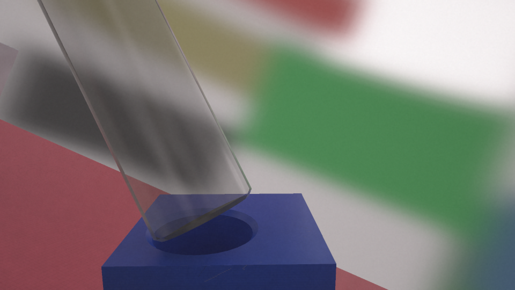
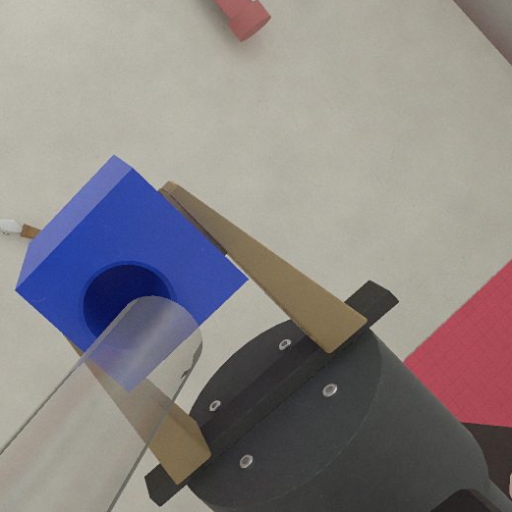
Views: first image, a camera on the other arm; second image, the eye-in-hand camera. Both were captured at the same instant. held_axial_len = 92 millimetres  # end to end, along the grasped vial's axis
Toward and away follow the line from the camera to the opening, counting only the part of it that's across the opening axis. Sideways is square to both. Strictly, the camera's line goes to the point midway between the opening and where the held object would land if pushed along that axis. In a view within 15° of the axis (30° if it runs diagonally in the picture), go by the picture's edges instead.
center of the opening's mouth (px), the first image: (203, 227)
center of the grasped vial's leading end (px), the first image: (206, 217)
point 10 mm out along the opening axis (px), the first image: (202, 188)
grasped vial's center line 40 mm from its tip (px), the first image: (124, 51)
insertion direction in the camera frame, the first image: [0.00, 0.98, 0.18]
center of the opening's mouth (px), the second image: (127, 309)
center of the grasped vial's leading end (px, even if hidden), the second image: (160, 334)
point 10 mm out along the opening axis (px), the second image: (131, 320)
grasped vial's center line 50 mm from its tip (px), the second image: (74, 453)
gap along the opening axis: 6.4 mm
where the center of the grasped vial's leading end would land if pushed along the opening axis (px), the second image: (156, 326)
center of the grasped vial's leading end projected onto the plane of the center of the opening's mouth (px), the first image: (206, 245)

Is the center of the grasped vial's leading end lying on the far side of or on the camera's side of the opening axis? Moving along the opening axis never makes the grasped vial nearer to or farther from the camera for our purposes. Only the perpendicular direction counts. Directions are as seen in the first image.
camera's side

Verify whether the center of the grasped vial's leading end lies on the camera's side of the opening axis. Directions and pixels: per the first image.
yes

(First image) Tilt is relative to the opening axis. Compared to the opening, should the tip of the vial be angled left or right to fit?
Left.

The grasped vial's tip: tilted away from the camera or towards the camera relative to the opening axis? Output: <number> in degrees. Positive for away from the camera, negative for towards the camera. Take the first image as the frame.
-17.1

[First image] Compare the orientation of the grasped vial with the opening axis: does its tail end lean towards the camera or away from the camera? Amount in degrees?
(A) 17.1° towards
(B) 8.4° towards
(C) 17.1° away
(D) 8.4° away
C

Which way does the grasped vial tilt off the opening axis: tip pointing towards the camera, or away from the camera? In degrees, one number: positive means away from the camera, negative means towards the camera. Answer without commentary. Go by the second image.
-0.1
